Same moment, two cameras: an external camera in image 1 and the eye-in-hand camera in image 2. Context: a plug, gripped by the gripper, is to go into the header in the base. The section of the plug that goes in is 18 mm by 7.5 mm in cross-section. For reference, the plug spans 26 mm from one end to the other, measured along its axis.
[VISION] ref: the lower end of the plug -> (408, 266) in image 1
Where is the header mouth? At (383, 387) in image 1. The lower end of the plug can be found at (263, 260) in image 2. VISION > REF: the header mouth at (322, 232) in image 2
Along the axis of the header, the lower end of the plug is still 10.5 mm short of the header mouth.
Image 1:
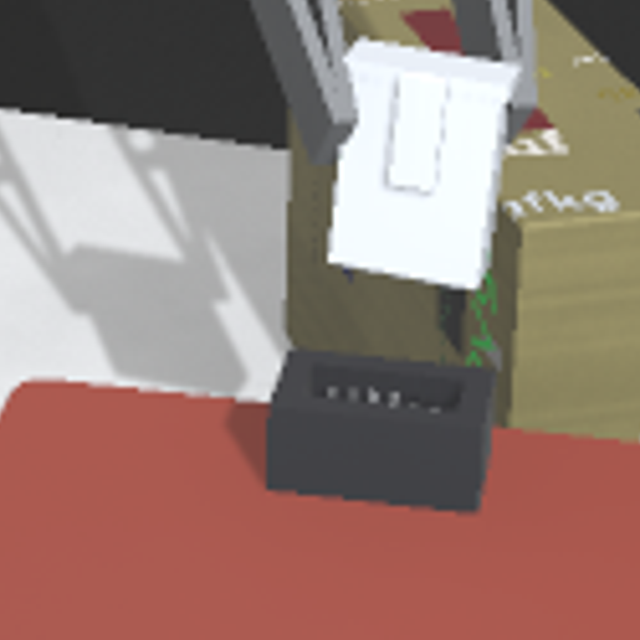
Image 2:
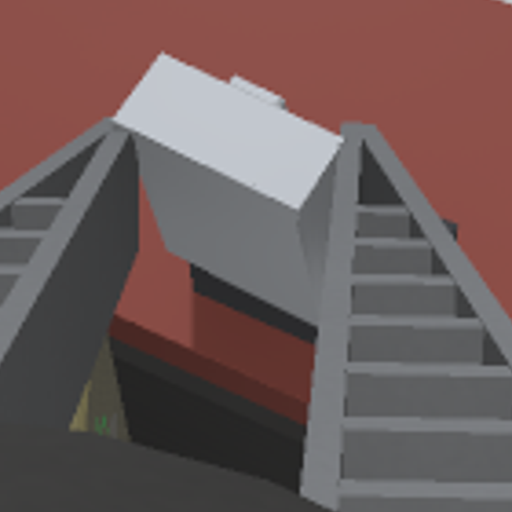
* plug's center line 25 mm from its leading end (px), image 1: (432, 67)
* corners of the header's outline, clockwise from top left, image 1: (312, 363), (464, 379), (457, 411), (301, 394)
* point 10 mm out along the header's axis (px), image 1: (386, 310)
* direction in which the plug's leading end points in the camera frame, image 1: [-0.09, 0.93, 0.35]
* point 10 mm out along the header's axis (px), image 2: (321, 183)
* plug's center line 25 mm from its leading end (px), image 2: (228, 133)
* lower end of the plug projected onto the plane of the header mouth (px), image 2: (266, 310)
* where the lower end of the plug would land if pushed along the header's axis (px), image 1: (404, 345)
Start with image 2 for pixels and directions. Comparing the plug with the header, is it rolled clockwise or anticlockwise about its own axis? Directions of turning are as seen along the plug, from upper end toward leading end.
clockwise
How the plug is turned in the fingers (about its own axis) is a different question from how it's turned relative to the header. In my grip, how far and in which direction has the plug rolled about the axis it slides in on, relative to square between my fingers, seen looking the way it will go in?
29° clockwise
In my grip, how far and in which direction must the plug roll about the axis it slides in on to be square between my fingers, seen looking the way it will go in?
29° counterclockwise
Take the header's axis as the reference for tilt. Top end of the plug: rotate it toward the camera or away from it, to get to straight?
Away
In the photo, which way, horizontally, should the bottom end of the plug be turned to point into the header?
Left
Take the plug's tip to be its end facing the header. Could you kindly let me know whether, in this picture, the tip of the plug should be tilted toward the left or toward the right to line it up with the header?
The tip should be tilted toward the left.
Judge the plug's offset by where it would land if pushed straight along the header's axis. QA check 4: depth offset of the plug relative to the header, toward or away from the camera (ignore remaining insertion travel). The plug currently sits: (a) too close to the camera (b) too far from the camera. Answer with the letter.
a
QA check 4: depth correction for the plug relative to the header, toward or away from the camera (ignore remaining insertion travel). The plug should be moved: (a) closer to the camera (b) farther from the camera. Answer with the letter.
b
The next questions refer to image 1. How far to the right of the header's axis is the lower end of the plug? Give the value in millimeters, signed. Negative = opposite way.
2.3
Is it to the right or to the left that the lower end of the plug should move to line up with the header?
left
